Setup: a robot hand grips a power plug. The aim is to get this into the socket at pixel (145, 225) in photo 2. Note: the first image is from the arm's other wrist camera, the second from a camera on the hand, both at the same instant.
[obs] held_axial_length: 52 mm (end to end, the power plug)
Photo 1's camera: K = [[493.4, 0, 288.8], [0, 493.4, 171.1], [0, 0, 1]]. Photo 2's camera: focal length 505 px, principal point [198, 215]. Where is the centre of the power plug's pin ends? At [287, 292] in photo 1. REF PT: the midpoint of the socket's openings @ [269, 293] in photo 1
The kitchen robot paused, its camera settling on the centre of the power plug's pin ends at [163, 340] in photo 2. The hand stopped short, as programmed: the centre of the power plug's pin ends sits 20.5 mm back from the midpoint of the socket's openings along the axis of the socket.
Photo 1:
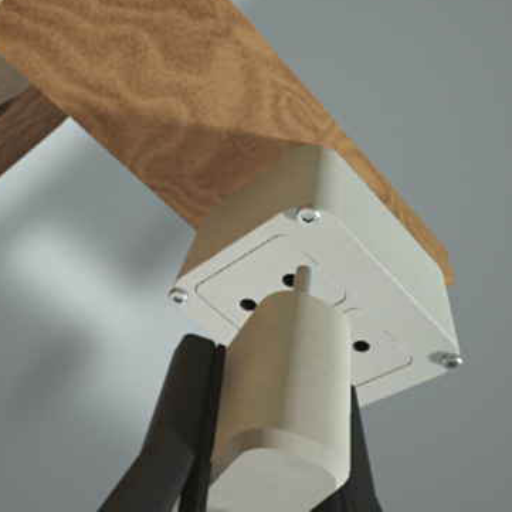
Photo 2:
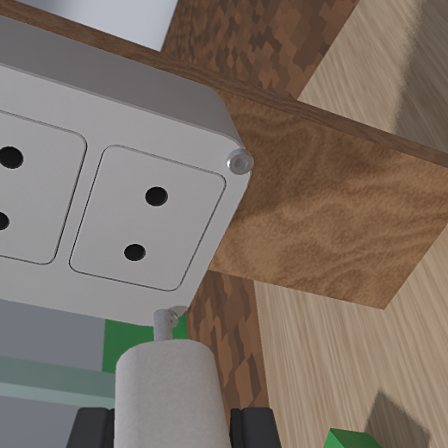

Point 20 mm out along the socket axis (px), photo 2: [147, 272]
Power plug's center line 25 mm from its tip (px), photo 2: [169, 424]
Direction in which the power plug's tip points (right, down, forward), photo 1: [0.11, -0.51, 0.85]
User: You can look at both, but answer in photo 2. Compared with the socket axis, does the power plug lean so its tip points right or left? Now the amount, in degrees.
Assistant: 0 degrees
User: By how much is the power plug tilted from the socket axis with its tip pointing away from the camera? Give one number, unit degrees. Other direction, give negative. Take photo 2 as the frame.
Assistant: 0
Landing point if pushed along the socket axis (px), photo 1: [294, 243]
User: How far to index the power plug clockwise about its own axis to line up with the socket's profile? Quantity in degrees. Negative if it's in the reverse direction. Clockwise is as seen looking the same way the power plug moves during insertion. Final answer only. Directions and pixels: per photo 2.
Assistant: 21
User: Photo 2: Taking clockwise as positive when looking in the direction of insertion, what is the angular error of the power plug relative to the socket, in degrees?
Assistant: -21°
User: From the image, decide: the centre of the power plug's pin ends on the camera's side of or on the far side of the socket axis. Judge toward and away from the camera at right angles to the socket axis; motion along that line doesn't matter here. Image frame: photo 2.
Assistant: Far side
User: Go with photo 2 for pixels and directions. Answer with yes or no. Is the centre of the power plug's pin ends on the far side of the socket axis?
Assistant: Yes
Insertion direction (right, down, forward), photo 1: [0.11, -0.51, 0.85]
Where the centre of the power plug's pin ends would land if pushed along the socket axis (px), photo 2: [158, 288]
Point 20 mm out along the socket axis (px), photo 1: [259, 342]
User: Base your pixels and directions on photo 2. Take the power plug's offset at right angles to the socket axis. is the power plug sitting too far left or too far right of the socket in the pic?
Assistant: too far right
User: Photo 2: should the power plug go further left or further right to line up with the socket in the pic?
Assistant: further left
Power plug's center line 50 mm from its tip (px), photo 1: [255, 491]
